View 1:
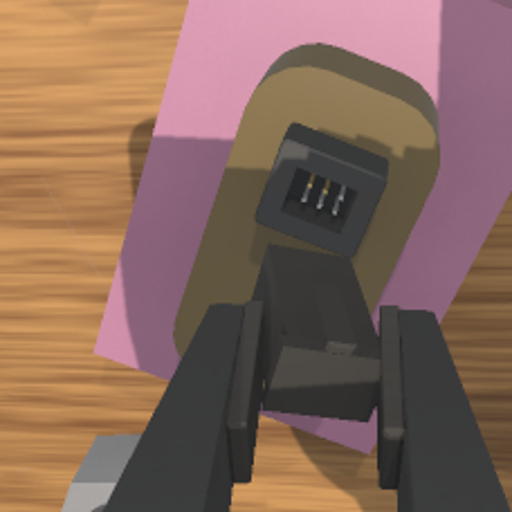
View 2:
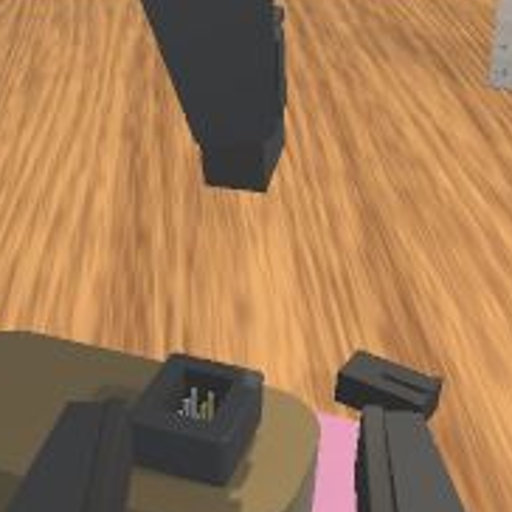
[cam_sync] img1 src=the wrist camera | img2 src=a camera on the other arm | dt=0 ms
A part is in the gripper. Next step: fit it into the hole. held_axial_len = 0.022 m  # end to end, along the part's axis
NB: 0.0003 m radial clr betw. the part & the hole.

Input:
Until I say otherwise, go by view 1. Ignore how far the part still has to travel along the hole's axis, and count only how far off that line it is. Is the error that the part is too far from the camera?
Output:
No
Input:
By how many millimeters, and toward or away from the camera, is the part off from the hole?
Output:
7 mm toward the camera.
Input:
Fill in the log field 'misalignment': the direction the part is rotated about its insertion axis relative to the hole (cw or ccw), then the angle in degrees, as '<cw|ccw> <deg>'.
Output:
ccw 4
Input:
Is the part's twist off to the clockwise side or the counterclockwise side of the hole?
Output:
counterclockwise
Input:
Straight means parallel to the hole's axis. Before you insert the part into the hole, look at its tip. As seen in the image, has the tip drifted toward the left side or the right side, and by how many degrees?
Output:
The left side, 16 degrees
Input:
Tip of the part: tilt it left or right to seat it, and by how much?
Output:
Right by 16°
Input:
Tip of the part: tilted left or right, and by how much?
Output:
Left by 16°
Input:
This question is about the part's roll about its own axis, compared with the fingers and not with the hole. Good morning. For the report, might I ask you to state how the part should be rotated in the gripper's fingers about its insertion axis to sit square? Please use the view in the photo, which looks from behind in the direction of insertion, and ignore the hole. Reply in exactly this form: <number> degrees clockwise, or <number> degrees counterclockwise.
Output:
16 degrees counterclockwise
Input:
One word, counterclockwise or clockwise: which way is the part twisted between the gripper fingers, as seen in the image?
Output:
clockwise
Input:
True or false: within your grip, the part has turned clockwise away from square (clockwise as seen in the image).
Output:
True
